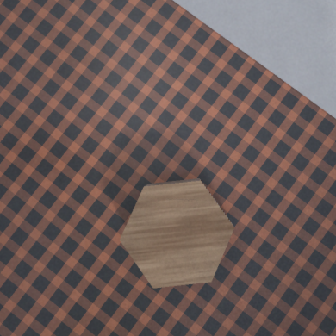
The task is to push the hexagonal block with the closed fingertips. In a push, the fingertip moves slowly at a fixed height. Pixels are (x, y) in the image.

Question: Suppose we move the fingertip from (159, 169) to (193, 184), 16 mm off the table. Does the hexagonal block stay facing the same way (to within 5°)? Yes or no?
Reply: No
